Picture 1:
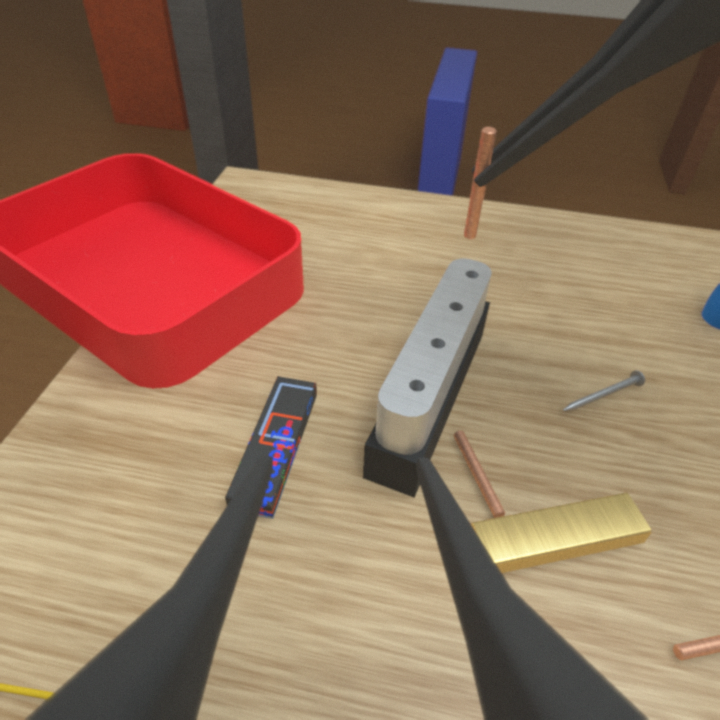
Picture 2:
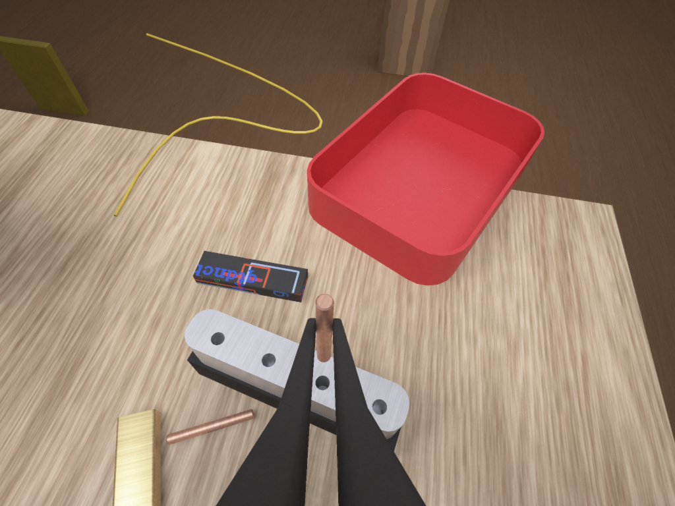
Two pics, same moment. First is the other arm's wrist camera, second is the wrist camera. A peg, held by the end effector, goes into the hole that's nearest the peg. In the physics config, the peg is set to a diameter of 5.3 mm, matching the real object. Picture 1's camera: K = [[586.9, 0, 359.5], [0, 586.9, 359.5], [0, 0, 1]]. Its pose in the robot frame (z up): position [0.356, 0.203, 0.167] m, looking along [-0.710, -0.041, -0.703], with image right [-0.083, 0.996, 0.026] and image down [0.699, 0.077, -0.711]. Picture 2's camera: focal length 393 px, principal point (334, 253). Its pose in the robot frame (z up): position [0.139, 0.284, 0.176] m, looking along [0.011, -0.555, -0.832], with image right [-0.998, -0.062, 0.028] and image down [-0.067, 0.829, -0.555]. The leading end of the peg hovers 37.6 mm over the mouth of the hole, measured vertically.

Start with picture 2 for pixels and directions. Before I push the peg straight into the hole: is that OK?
Yes. It's lined up and straight, so push it straight in.
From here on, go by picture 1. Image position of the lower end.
(469, 236)
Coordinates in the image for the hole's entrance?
(456, 306)
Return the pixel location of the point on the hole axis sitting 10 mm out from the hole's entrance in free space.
(459, 289)
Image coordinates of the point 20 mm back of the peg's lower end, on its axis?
(477, 193)
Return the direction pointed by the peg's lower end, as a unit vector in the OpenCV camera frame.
[-0.03, 0.71, 0.70]
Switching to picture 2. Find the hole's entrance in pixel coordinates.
(322, 382)
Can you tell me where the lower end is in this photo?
(323, 355)
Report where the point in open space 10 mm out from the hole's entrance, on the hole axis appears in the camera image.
(322, 376)
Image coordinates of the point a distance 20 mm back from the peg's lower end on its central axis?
(324, 335)
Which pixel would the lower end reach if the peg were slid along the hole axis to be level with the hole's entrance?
(323, 383)
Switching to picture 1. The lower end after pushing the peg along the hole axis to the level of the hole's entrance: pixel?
(457, 306)
